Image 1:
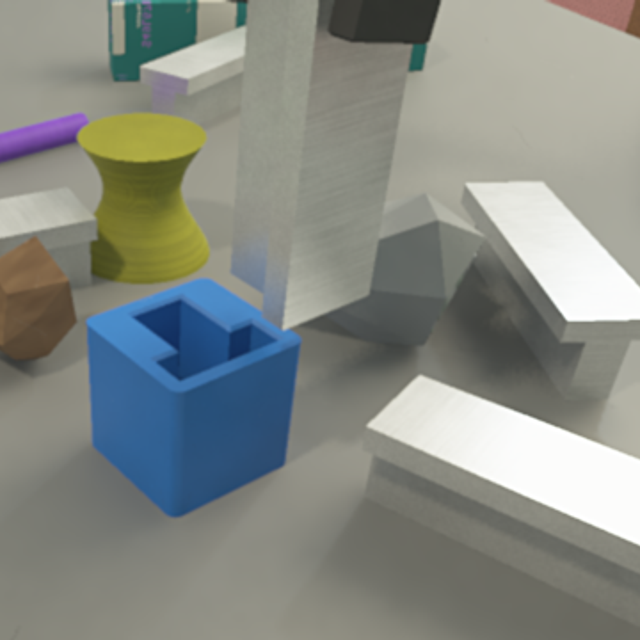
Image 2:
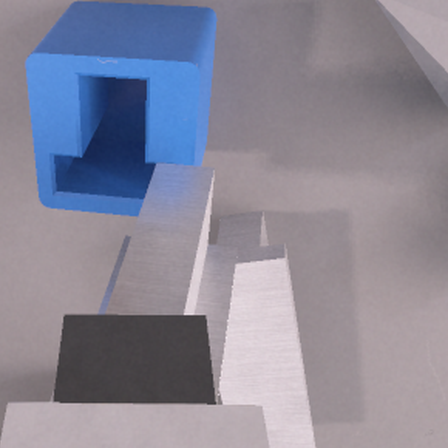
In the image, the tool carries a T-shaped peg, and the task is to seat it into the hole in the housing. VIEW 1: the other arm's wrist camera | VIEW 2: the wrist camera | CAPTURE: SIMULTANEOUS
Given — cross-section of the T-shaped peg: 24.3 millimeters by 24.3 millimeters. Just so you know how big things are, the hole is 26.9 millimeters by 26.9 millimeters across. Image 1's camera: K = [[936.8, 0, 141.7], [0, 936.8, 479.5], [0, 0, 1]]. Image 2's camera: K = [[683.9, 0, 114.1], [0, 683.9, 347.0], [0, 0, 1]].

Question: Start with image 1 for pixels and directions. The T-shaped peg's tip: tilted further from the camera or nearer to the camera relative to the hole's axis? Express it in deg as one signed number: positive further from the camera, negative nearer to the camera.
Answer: +0.3

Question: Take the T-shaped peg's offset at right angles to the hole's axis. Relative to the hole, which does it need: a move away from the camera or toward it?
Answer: toward
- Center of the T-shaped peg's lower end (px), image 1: (287, 288)
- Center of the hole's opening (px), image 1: (192, 330)
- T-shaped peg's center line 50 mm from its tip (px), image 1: (314, 40)
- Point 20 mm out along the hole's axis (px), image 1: (195, 246)
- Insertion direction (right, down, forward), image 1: [0.00, 0.76, 0.65]
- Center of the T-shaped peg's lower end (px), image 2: (182, 218)
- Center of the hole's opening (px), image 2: (112, 142)
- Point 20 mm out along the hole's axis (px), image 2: (91, 189)
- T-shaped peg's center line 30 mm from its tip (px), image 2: (159, 307)
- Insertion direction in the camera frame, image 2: [0.20, -0.66, 0.72]
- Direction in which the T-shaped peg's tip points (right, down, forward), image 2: [0.21, -0.66, 0.72]
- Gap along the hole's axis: 0.98 cm
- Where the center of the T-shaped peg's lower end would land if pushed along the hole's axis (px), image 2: (188, 194)
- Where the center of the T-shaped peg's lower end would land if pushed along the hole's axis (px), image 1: (282, 328)

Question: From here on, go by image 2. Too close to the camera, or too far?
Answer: Too far.

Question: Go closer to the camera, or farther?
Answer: Closer.
